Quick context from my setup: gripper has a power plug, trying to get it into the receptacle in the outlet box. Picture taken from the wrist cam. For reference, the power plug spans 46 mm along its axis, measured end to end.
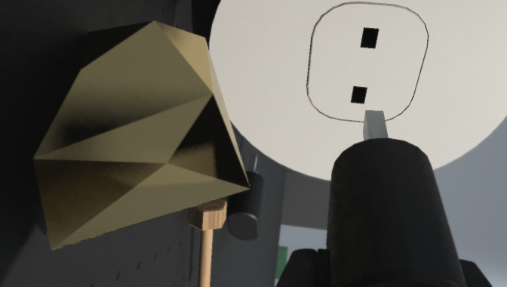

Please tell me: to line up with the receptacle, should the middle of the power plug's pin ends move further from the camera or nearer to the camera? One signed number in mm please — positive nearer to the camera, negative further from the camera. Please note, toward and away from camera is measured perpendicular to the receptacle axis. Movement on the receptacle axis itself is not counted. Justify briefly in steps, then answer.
Leading end at (367, 155), receptacle at (363, 67)
Gap along the axis ≈ 43.7 mm
Pushed straight in, it lands at (360, 64)
Its miss has a component of 4.2 px nearer to the camera
Scale that way ≈ 2.6 px/mm
Offset = 4.2 / 2.6 = 1.6 mm
Answer: -1.6

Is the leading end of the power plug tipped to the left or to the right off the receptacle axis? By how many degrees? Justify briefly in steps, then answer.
Leading end at (367, 155)
30 mm back along its center line: (380, 262)
If it were straight, that would be at (376, 263)
The difference has a component of 4.1 px to the right
At about 5.39 px/mm, that's 4.1 / 5.39 = 0.8 mm
Its tail end leans asin(0.8 / 30) = 2° that way, so its leading end points to the left
Answer: Left, 2 deg

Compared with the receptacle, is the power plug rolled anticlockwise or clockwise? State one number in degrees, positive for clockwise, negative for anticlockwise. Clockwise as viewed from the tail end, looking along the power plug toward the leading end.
-3

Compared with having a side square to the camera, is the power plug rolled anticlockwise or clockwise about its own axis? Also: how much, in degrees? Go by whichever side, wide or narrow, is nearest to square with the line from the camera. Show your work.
Across its leading end, its midline runs from (359, 155) to (375, 156)
Square to the camera, that would run from (359, 156) to (376, 154)
So it's rolled about 11° clockwise
Answer: Clockwise, 11 deg

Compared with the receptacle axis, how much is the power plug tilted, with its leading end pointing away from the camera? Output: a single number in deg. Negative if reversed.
1

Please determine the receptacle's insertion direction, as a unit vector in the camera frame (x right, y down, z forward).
[0.12, -0.59, 0.80]

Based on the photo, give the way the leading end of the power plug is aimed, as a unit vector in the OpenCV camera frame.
[0.10, -0.57, 0.81]
